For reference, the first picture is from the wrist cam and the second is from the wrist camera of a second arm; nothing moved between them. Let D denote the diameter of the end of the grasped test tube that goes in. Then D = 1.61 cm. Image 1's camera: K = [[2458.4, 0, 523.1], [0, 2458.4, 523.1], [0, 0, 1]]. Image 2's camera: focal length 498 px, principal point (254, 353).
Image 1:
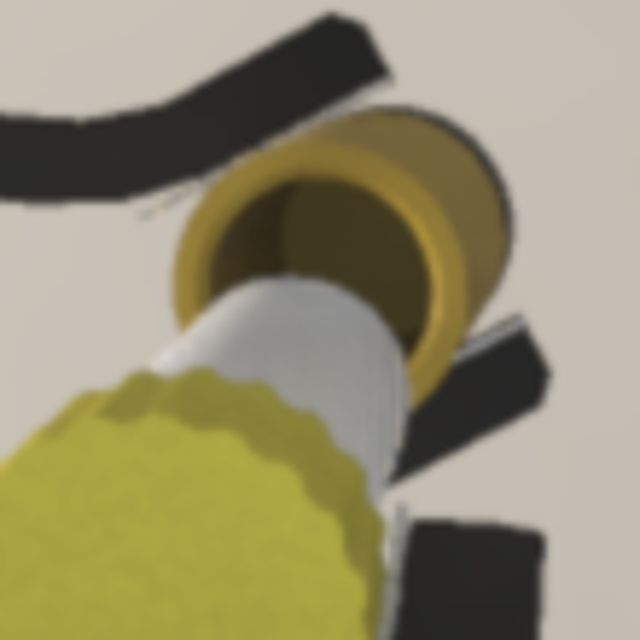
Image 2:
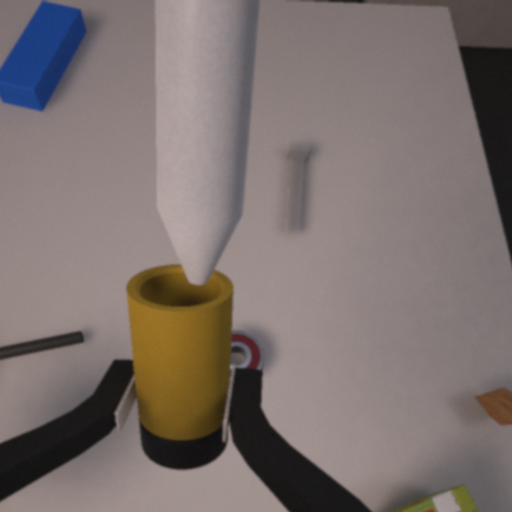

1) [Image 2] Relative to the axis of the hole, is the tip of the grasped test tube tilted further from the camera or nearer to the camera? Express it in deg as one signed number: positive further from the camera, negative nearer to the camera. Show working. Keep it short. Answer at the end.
If it were straight, the grasped test tube would be seen about 64° from end-on
It's seen about 67° from end-on
Its rear end leans 67 - 64 = 3° further from the camera, so its tip points nearer to the camera
Answer: -3

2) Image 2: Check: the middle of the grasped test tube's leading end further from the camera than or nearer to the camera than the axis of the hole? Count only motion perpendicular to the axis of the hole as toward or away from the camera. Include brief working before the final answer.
Image 2: tip at (198, 280), hole at (180, 285)
Image 1: tip at (313, 359), hole at (318, 292)
Let g be the gap along the axis, d the offset away from image 2's camera, and s the offset to the right in image 2
s ≈ 3.6 mm
In image 2 it looks 1.0 mm out along the axis: 0.9 g + 0.44 d - 0.01 s = 1.0
In image 1 it looks 3.5 mm out along the axis: 0.21 g - 0.98 d + 0.06 s = 3.5
Solving: g = 2.5 mm, d = -2.8 mm
Answer: Nearer

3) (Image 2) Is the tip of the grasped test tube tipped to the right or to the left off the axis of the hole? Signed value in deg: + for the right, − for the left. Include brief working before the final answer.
Tip at (198, 280)
30 mm back along its center line: (203, 118)
If it were straight, that would be at (197, 119)
The difference has a component of 7.0 px to the right
At about 5.89 px/mm, that's 7.0 / 5.89 = 1.2 mm
Its rear end leans asin(1.2 / 30) = 2° that way, so its tip points to the left
Answer: -2
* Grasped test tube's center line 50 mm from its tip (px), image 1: (219, 515)
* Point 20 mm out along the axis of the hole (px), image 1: (270, 333)
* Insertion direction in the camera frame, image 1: [0.08, -0.23, 0.97]
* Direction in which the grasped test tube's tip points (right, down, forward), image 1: [0.02, -0.23, 0.97]
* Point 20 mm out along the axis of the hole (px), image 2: (177, 188)
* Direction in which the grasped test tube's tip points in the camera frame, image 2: [-0.09, 0.86, 0.51]
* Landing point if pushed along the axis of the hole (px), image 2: (198, 291)
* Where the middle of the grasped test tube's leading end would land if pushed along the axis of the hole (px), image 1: (318, 353)
